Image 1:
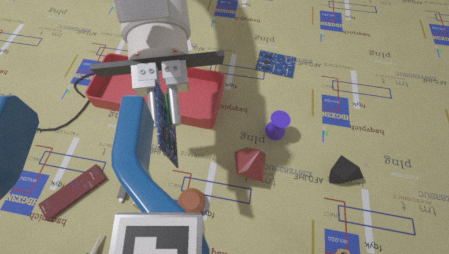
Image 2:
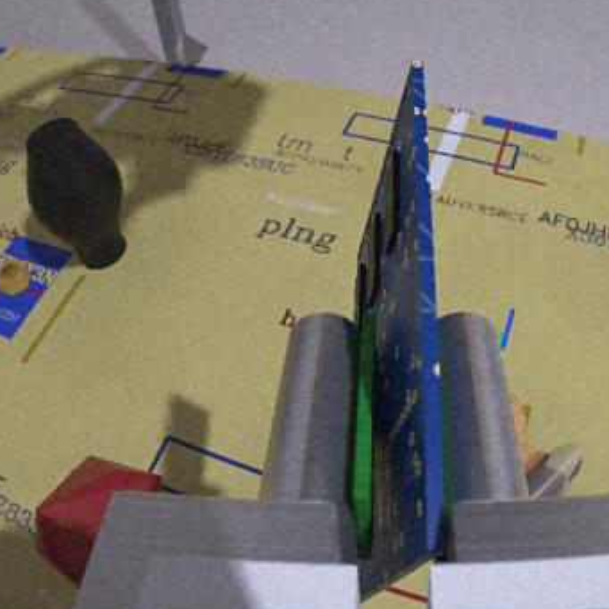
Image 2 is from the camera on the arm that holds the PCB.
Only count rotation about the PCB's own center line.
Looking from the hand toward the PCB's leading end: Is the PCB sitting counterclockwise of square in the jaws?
no

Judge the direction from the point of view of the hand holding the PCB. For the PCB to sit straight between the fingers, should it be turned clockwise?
no

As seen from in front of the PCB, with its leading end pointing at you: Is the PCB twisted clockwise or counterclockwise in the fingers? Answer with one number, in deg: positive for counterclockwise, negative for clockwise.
12

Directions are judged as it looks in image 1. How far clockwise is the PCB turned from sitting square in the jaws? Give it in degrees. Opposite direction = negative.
-12
